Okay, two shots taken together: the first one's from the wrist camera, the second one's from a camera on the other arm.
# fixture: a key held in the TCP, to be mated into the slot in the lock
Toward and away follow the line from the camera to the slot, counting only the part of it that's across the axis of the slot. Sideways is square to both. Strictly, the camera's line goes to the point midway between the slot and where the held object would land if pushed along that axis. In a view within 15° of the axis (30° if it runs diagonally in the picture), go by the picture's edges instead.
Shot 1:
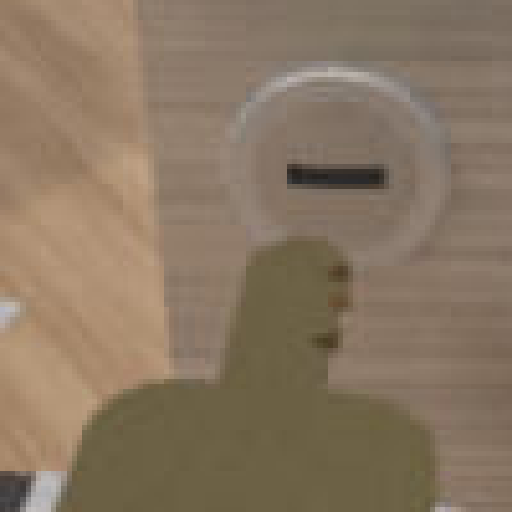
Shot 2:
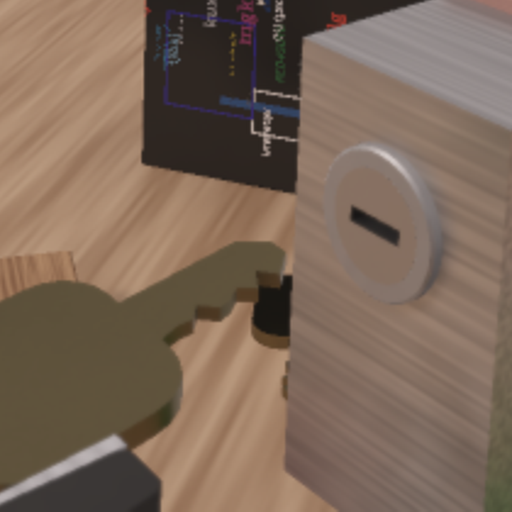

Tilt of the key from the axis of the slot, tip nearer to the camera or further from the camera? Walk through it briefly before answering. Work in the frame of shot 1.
Tip at x=308, y=246
30 mm back along its center line: x=252, y=504
If it were straight, that would be at x=250, y=464
The difference has a component of 39.5 px further from the camera
At about 12.37 px/mm, that's 39.5 / 12.37 = 3.2 mm
Its tail end leans asin(3.2 / 30) = 6° that way, so its tip points nearer to the camera
Answer: Nearer
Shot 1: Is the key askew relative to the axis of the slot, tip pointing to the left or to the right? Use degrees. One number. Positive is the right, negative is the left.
-1
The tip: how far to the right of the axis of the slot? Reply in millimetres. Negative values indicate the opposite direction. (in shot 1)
-0.8
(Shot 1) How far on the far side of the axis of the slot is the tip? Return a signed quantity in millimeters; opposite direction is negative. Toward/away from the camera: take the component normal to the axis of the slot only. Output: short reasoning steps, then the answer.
Shot 1: tip at x=308, y=246, slot at x=336, y=176
Shot 2: tip at x=278, y=254, slot at x=374, y=225
Let g be the gap along the axis, d the offset away from shot 1's camera, and s the offset to the right in shot 1
s ≈ -0.8 mm
In shot 1 it looks 5.8 mm out along the axis: 0.46 g + 0.89 d = 5.8
In shot 2 it looks 11.3 mm out along the axis: 0.78 g + 0.5 d - 0.38 s = 11.3
Solving: g = 14.8 mm, d = -1.2 mm
Answer: -1.2
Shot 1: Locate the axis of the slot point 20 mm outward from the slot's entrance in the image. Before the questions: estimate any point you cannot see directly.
x=307, y=293
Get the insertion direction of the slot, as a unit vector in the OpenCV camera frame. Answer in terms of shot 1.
[0.02, -0.48, 0.87]
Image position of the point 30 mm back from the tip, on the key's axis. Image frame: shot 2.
x=50, y=378
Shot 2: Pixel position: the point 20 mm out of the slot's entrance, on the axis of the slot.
x=245, y=281
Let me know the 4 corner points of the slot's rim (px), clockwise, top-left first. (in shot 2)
x=351, y=204, x=400, y=230, x=399, y=247, x=350, y=220
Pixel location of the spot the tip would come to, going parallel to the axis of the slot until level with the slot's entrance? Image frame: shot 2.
x=372, y=214
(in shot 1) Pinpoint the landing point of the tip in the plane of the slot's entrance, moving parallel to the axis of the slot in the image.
x=330, y=163
